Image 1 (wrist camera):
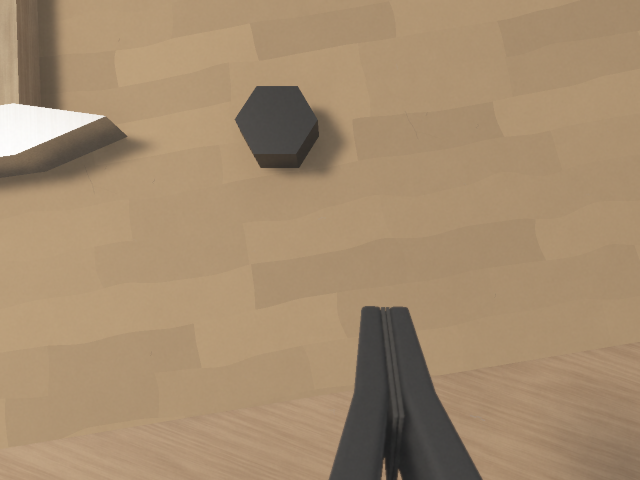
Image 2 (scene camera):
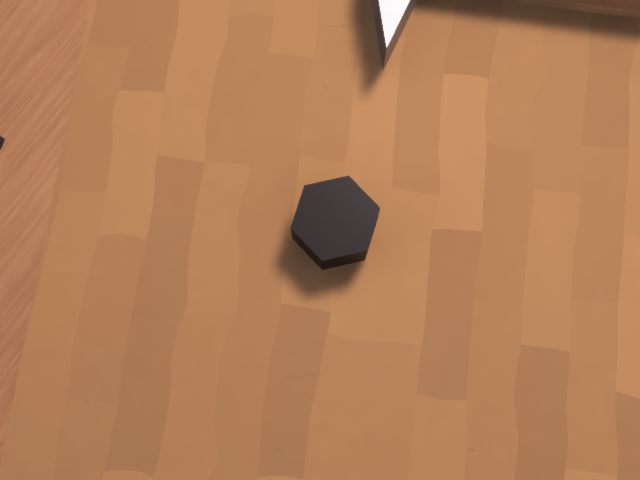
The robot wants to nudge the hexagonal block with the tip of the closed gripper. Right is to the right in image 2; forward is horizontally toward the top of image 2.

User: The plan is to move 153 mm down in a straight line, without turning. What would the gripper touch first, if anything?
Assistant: The table
